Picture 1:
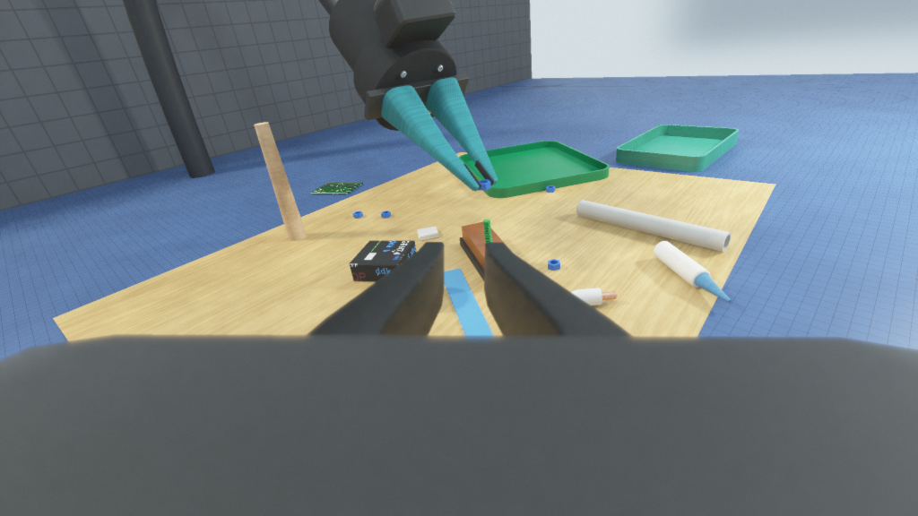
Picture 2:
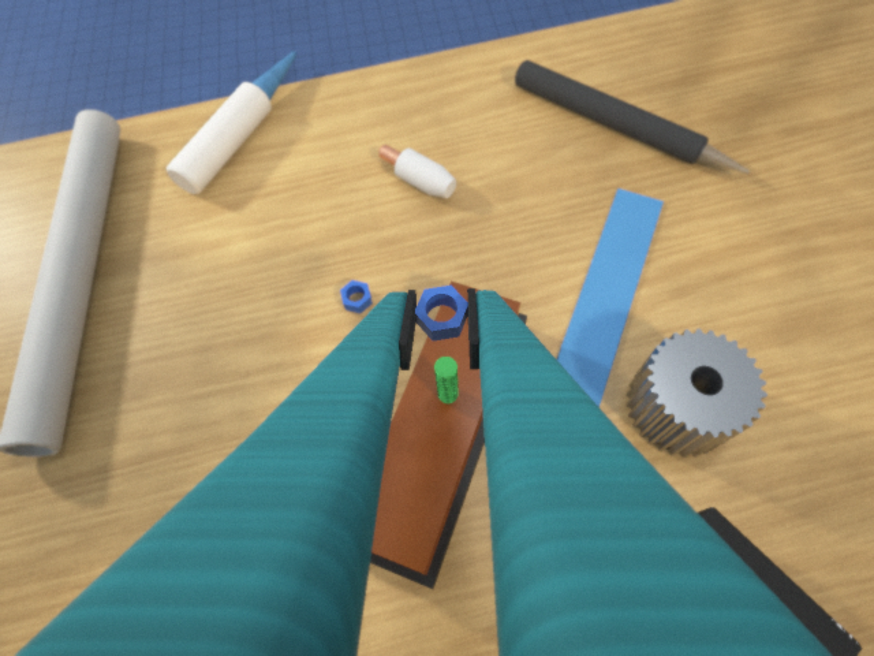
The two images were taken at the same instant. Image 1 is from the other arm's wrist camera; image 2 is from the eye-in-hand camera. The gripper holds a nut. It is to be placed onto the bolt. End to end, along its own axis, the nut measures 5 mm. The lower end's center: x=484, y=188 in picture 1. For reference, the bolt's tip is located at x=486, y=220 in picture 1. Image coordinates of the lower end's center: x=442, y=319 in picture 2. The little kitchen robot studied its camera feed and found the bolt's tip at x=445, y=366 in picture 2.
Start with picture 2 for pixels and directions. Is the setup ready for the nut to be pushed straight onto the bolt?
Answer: Yes. It's lined up and straight, so push it straight on.
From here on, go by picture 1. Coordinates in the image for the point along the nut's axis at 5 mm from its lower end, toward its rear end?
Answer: x=483, y=182
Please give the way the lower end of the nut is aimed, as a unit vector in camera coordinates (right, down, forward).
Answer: [0.10, 0.87, 0.48]
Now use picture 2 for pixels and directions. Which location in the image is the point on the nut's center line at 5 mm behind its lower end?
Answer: x=441, y=307
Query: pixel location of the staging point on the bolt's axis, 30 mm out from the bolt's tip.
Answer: x=441, y=311
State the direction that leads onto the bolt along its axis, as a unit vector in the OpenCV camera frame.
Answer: [0.04, 0.43, 0.90]
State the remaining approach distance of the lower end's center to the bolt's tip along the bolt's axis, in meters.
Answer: 0.0263 m
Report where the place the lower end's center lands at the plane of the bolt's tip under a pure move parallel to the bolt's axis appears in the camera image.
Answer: x=445, y=366
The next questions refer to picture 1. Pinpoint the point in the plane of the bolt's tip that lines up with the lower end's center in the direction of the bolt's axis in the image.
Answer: x=486, y=220
